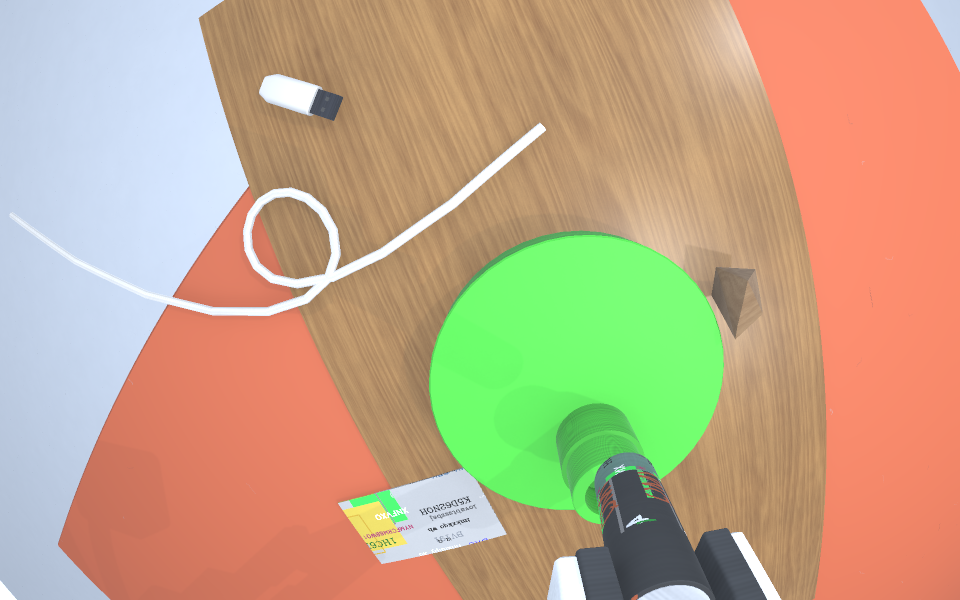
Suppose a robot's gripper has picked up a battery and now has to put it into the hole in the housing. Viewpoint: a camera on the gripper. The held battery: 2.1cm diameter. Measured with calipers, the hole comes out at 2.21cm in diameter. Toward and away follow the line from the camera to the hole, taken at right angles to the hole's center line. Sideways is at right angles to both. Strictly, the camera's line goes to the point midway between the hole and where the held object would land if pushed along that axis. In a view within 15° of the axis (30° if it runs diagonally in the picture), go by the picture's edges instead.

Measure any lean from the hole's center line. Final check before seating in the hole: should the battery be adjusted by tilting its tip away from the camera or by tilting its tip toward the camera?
It should be adjusted by tilting its tip 12° toward the camera.
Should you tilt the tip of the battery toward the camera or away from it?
toward
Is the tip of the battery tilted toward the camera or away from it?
away
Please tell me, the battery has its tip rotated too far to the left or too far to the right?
Too far to the right.
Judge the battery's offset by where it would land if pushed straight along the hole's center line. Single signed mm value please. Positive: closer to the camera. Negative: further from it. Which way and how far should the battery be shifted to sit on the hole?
-18.2
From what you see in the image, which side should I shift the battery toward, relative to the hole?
The left
